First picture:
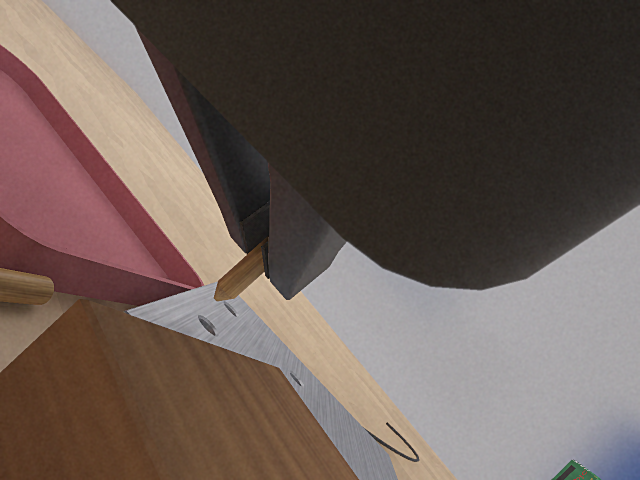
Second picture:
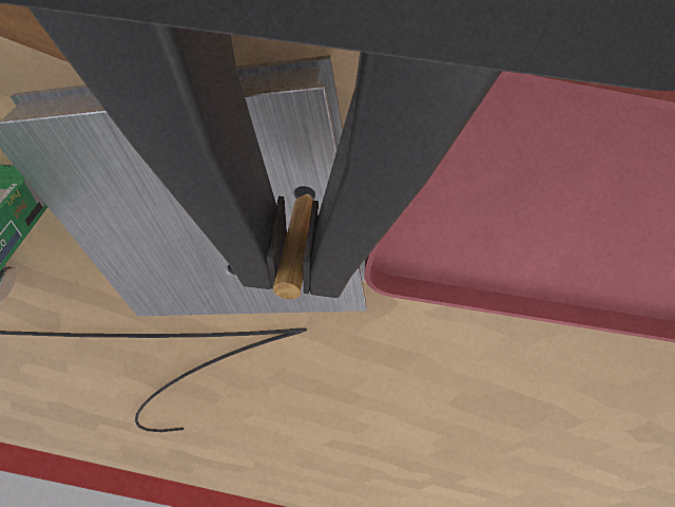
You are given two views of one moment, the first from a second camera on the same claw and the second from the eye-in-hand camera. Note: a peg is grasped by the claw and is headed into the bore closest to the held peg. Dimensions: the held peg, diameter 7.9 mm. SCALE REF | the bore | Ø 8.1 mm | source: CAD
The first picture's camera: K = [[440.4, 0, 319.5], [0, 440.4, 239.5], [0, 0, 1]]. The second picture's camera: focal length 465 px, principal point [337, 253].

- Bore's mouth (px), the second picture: [304, 196]
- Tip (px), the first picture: [215, 299]
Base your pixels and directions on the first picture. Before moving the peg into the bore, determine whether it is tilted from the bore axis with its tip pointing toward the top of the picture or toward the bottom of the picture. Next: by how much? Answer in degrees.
Up, 1°
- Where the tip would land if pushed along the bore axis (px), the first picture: [193, 320]
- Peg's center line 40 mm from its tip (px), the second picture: [287, 287]
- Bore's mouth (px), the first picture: [208, 325]
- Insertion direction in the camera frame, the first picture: [-0.73, 0.69, -0.02]
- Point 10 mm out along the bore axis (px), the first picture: [230, 305]
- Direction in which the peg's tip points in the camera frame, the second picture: [0.10, -0.74, 0.66]
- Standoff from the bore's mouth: 9.6 mm
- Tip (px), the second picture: [307, 195]
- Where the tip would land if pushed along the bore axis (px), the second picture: [311, 178]
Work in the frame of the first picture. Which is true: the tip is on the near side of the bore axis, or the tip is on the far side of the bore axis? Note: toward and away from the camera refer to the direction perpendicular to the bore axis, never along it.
Near side
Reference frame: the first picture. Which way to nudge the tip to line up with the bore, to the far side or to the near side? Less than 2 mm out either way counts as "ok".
Far side
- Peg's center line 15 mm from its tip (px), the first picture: [250, 268]
